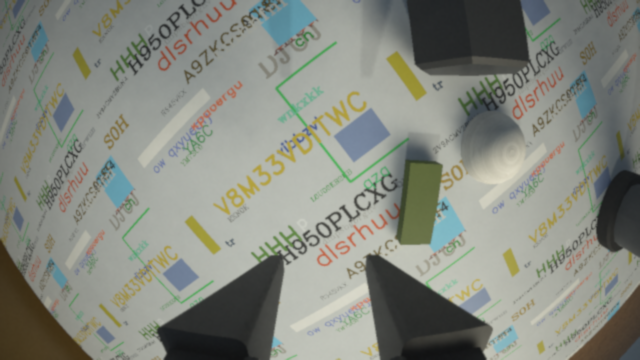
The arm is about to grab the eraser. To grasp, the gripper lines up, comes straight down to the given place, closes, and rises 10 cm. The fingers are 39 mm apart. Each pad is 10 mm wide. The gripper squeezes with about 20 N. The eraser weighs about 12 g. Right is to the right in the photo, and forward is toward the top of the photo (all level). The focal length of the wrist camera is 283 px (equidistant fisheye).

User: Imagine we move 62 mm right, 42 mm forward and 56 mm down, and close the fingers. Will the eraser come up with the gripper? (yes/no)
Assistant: yes

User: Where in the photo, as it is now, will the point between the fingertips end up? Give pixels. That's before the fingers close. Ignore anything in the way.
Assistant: (421, 158)
